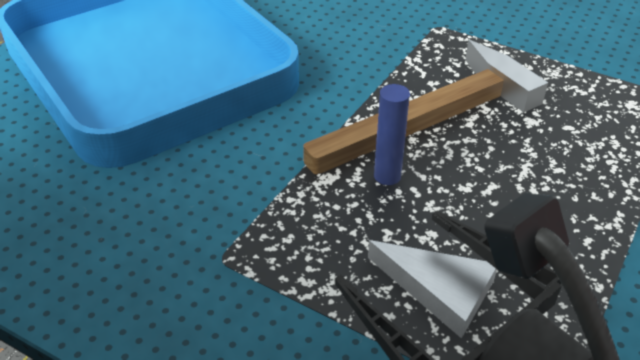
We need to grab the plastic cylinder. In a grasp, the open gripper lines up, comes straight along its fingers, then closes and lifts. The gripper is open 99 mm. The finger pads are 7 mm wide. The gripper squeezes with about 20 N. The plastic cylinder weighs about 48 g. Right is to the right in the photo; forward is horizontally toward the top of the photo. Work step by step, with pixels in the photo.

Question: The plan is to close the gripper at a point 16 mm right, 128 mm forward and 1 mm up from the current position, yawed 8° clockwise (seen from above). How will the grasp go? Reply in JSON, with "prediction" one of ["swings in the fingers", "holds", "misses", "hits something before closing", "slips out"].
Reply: Open fingertips: [350, 158] and [438, 122]
Their height above the table: 49 mm
Way in: the body of the gripper hits the triangular steel block at [491, 275].
Answer: {"prediction": "hits something before closing"}
